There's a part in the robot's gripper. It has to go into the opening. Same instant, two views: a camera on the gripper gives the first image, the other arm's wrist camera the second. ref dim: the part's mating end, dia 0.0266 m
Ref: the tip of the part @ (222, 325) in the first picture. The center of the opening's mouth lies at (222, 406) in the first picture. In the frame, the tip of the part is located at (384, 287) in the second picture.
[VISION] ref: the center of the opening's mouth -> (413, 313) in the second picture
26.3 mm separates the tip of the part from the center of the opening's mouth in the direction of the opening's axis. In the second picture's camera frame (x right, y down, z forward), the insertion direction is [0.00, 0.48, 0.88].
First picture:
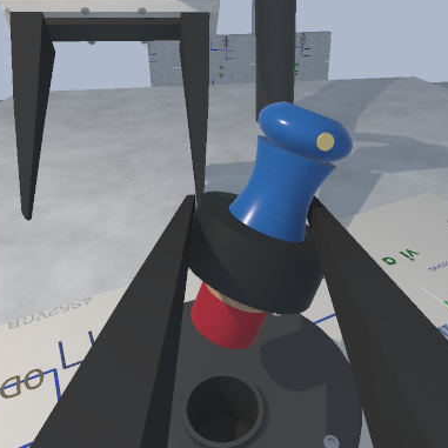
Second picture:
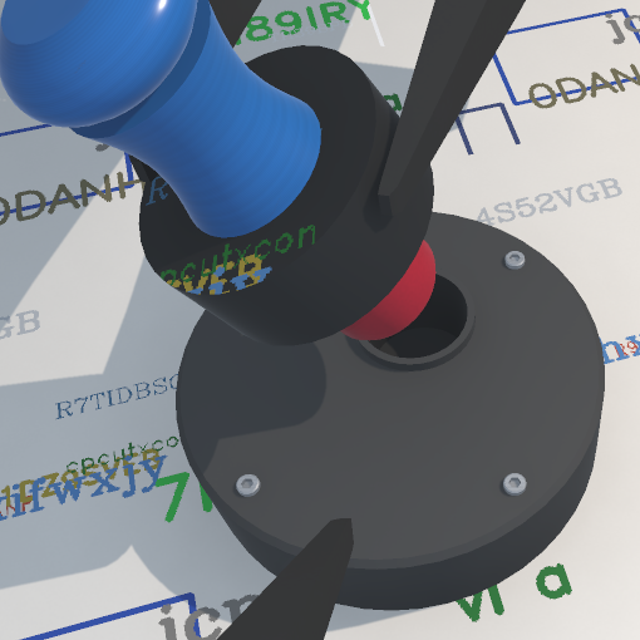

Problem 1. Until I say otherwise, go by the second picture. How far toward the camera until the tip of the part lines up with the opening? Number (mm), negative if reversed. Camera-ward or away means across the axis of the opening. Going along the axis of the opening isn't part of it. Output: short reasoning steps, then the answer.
The second picture: tip at (384, 287), opening at (413, 313)
The first picture: tip at (222, 325), opening at (222, 406)
Let g be the gap along the axis, d the offset away from the second picture's camera, and s the offset to the right in the second picture
s ≈ -5.5 mm
In the second picture it looks 6.4 mm out along the axis: 0.61 g + 0.79 d + 0.01 s = 6.4
In the first picture it looks 26.4 mm out along the axis: 0.6 g - 0.75 d - 0.27 s = 26.4
Solving: g = 26.3 mm, d = -12.2 mm
Final answer: -12.2
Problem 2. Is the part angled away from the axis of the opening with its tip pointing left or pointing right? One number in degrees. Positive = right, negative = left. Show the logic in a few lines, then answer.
Tip at (384, 287)
50 mm back along its center line: (229, 144)
If it were straight, that would be at (345, 99)
The difference has a component of 124.3 px left
At about 5.97 px/mm, that's 124.3 / 5.97 = 20.8 mm
Its top leans asin(20.8 / 50) = 25° that way, so its tip points right
Final answer: 25
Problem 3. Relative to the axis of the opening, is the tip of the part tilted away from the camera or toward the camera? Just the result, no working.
away
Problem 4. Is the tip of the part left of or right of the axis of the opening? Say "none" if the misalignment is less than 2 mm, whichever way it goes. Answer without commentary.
left
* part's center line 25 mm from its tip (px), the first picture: (247, 268)
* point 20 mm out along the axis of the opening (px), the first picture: (221, 367)
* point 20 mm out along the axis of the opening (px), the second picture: (404, 259)
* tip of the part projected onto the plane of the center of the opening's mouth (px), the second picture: (398, 356)
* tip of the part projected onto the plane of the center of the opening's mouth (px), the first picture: (224, 376)
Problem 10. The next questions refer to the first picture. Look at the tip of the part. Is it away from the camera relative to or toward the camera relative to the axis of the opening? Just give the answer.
away
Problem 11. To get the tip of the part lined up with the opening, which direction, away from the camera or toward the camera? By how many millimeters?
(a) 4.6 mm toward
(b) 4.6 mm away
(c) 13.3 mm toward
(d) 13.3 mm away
c
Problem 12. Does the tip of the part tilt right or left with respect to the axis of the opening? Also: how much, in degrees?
22 deg left
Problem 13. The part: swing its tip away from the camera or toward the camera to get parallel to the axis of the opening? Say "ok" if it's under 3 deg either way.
away
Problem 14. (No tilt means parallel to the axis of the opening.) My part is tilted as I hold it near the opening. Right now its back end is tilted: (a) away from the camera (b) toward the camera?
a
